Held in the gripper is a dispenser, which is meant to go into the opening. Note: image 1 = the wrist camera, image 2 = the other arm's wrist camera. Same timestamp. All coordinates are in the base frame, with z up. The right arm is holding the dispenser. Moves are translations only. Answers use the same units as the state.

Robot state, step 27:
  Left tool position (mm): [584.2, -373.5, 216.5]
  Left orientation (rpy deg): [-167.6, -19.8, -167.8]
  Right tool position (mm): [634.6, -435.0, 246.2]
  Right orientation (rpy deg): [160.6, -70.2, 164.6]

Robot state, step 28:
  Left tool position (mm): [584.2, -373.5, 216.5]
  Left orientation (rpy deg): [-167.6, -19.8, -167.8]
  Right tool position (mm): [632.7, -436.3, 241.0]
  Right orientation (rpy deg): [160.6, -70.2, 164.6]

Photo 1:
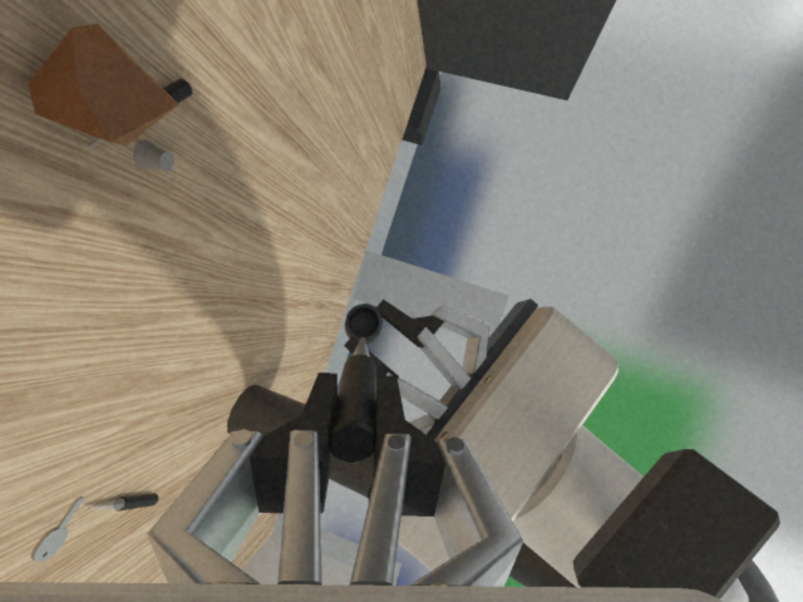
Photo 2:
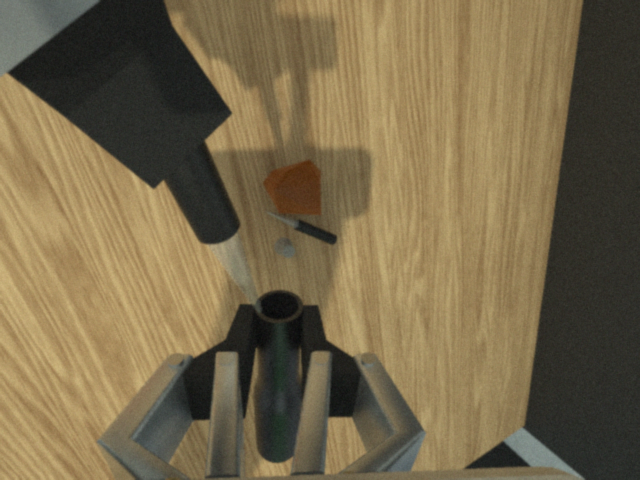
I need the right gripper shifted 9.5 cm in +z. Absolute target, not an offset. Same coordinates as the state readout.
[632.7, -436.3, 336.0]
